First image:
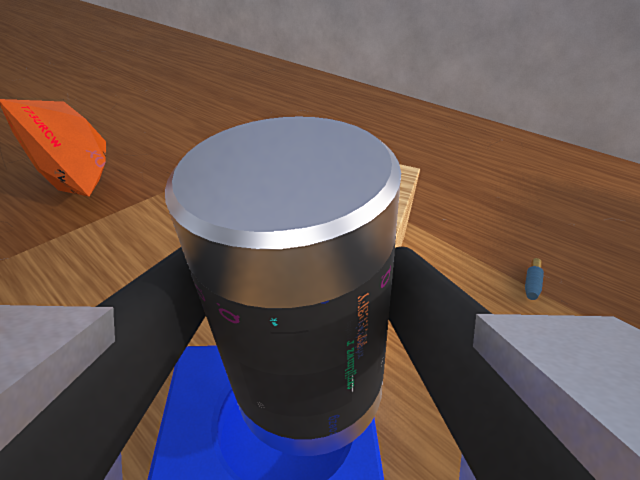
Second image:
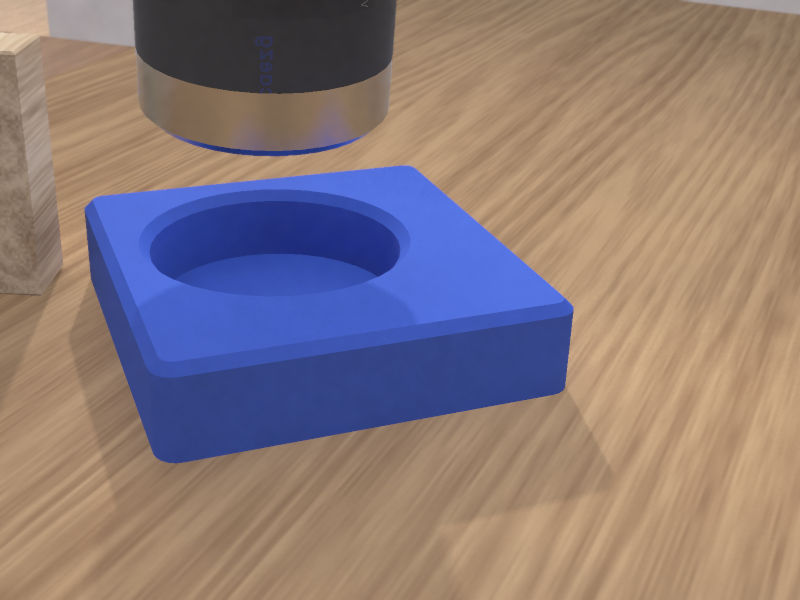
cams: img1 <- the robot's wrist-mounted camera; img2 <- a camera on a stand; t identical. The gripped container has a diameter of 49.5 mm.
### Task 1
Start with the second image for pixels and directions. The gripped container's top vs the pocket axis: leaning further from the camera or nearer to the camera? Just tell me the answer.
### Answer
Nearer
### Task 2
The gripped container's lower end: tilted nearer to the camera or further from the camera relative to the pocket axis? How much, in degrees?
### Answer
6° further
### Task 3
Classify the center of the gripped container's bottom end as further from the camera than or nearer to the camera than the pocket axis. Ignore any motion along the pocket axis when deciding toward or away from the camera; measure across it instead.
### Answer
Further
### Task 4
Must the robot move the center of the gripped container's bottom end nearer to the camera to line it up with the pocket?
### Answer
Yes
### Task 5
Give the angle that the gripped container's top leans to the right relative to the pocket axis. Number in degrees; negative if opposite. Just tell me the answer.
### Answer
2
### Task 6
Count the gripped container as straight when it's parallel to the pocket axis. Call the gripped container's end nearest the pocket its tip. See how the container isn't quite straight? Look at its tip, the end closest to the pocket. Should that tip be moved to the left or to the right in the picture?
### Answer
Right
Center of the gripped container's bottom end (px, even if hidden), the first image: (309, 383)
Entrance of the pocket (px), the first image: (284, 416)
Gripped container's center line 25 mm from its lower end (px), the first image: (304, 339)
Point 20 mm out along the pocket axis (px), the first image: (284, 388)
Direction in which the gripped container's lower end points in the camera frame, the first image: [0.05, 0.76, 0.64]
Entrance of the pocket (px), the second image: (276, 237)
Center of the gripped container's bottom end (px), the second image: (265, 108)
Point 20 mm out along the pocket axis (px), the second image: (274, 142)
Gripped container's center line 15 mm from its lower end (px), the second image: (265, 35)
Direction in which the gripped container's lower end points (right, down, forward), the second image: [-0.07, 0.85, 0.52]
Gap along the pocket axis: 24.3 mm
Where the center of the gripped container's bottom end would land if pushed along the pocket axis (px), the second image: (267, 220)
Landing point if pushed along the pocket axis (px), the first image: (307, 417)
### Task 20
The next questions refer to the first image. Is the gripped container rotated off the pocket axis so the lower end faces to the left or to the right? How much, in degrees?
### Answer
6° right
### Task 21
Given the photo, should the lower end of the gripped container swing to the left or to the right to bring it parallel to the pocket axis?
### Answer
Left
